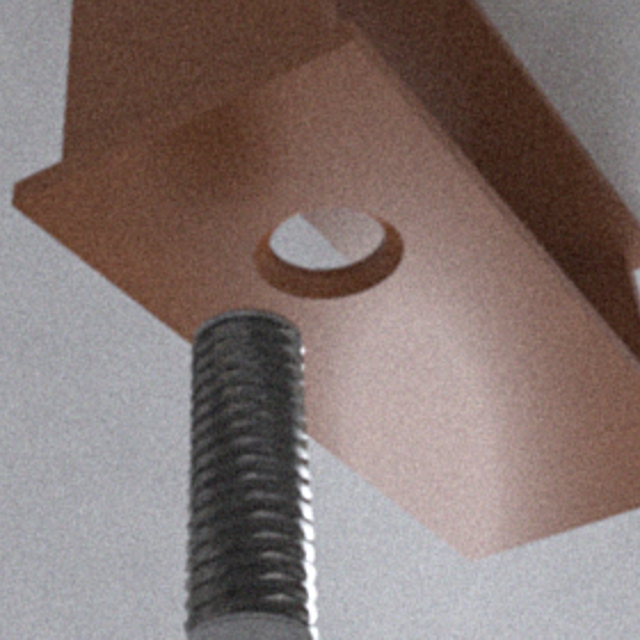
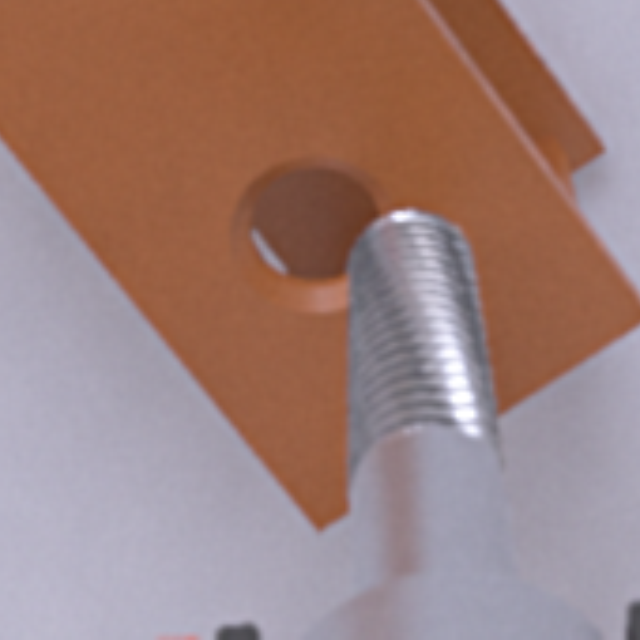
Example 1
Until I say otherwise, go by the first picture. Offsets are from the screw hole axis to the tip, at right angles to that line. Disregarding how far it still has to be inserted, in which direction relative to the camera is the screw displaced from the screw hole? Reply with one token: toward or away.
away

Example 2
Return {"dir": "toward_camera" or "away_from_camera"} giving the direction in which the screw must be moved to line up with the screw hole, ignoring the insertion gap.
{"dir": "toward_camera"}

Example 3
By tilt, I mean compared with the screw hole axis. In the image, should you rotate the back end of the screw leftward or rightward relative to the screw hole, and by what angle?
Rightward, 2°

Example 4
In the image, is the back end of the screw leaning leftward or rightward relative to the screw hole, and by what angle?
Leftward, 2°

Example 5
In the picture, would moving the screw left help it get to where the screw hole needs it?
No

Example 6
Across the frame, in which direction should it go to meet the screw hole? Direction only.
right

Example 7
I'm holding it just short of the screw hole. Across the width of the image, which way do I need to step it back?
To the right.
